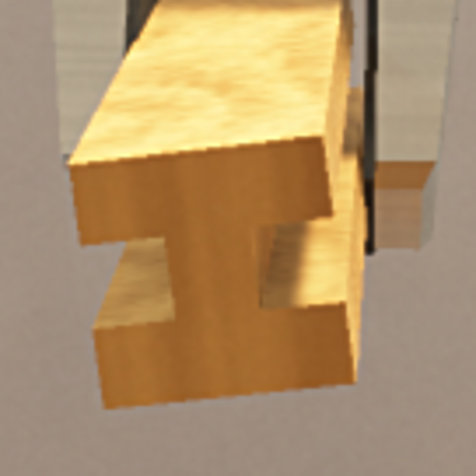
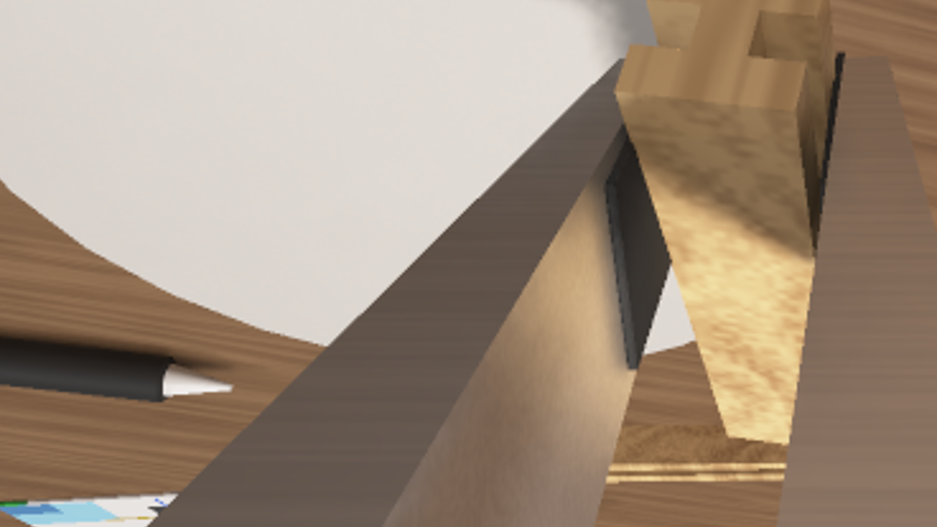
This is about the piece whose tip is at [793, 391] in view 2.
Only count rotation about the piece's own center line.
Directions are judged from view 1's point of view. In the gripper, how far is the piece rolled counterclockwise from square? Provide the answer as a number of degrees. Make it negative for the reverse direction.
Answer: 8
